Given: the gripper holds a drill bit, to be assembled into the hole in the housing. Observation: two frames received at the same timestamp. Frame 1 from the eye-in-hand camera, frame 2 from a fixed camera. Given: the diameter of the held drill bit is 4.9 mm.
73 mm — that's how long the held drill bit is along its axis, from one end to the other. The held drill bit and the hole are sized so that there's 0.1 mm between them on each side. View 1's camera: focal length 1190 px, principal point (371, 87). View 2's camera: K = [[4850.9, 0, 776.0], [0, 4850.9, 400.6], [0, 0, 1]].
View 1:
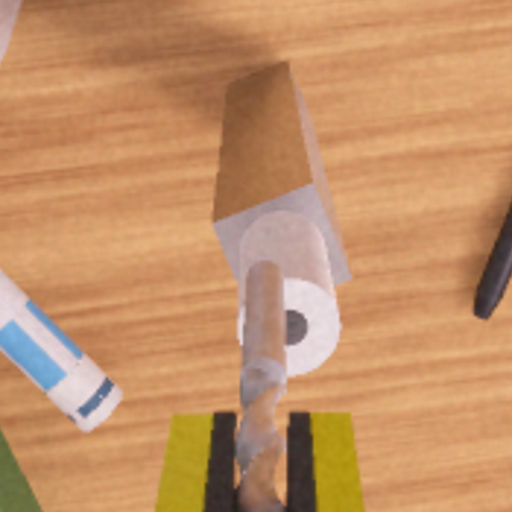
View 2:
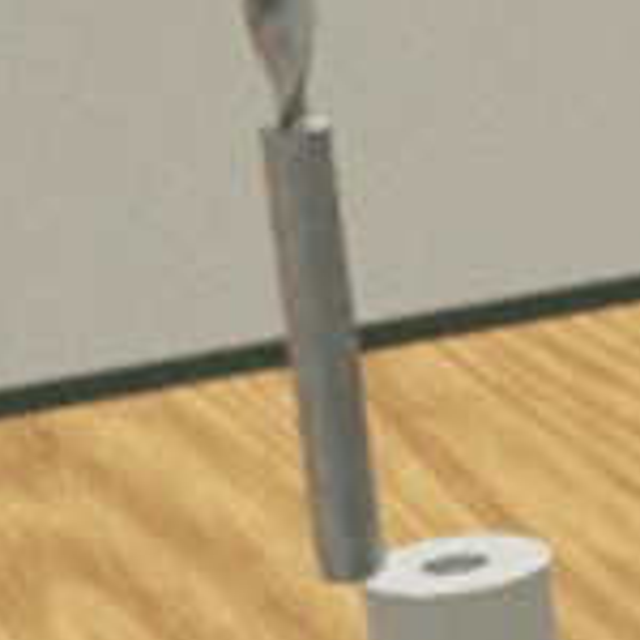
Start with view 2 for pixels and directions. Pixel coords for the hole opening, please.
(454, 564)

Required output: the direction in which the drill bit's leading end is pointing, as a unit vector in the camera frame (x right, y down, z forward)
[0.10, 0.96, 0.28]

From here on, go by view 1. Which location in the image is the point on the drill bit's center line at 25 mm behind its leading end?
(263, 351)

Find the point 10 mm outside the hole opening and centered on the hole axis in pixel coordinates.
(291, 357)

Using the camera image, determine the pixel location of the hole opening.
(289, 327)

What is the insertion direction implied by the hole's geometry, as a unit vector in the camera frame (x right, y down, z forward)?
[-0.10, -0.17, 0.98]

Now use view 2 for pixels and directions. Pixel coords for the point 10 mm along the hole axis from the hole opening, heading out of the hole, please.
(437, 429)

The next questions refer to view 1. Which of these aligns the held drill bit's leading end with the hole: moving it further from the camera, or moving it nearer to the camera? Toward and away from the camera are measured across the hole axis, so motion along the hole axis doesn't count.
Further

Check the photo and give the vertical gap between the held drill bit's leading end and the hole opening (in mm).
1

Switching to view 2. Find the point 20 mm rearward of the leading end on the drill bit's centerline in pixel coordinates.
(317, 302)

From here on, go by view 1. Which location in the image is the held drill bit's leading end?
(265, 277)

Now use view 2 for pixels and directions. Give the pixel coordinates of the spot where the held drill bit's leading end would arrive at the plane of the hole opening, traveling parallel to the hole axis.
(355, 593)

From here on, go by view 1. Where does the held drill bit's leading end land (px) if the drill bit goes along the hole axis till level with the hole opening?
(265, 273)

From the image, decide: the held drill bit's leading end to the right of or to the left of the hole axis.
Left

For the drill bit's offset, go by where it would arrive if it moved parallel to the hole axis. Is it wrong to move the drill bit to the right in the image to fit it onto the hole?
No

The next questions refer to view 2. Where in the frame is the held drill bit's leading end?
(353, 576)

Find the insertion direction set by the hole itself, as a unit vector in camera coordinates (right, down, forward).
[0.10, 0.96, 0.26]

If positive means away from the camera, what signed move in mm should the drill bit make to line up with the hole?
+4 mm

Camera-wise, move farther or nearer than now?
Farther
